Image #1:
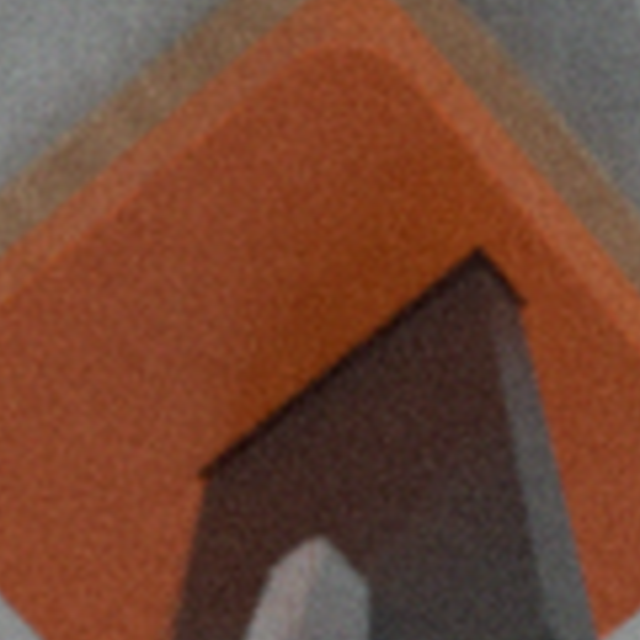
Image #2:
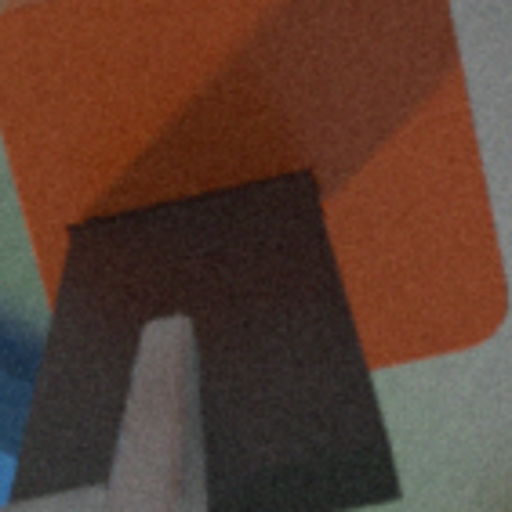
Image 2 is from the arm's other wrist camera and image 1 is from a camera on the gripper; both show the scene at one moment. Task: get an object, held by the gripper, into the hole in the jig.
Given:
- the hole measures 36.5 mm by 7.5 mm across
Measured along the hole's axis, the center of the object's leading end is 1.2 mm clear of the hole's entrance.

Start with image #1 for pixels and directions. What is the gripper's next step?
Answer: It's lined up and straight, so slide it straight in.
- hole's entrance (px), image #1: [358, 391]
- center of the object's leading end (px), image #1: [360, 398]
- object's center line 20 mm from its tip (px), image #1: [359, 467]
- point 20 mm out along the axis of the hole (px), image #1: [357, 459]
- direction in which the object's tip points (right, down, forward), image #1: [0.00, -0.25, 0.97]
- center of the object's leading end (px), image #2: [195, 220]
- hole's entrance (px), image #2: [196, 220]
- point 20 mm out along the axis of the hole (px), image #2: [197, 265]
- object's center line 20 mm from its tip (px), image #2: [196, 266]
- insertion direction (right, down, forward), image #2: [0.00, -0.25, 0.97]
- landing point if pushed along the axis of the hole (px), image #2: [195, 218]
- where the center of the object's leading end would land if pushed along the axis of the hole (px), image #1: [361, 394]
